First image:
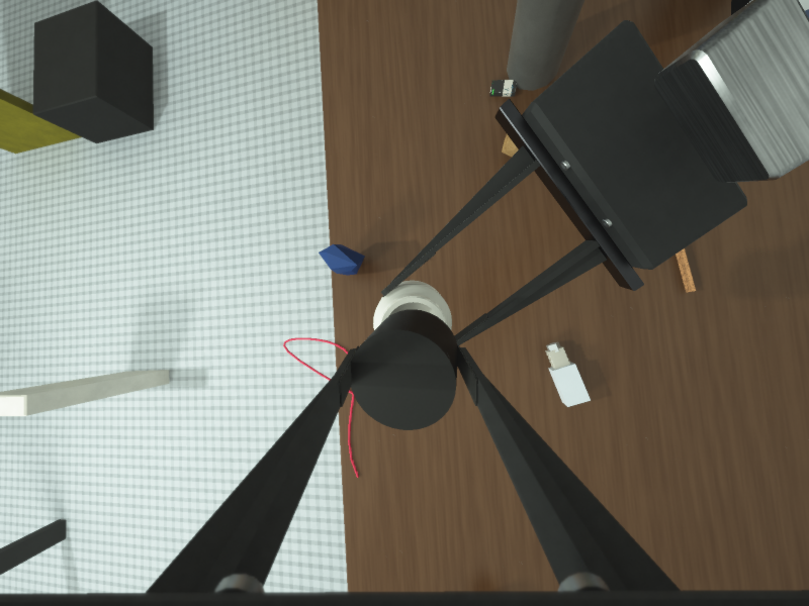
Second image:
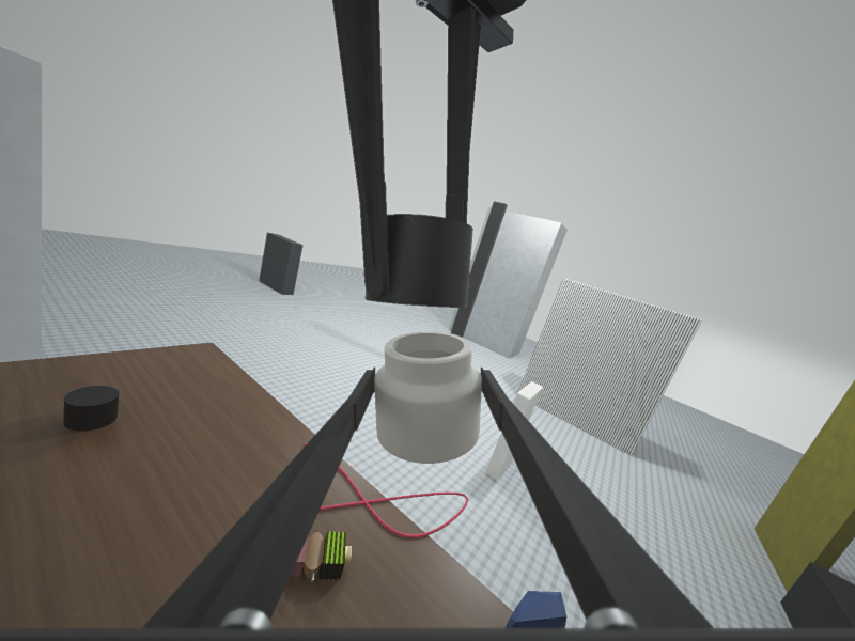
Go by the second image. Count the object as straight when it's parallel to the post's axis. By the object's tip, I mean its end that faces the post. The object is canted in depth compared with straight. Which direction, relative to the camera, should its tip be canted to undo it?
Away from the camera

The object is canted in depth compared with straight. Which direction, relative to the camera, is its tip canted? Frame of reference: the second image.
Toward the camera

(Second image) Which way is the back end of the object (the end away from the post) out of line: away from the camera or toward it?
Away from the camera

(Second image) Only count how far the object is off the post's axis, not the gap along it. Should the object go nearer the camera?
Yes

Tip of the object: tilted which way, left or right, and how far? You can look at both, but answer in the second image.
4° to the left

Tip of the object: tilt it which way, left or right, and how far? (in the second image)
4° to the right

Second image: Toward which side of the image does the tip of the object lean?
Left

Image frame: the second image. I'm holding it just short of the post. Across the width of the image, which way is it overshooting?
To the left.

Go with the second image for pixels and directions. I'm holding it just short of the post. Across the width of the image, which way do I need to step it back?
To the right.
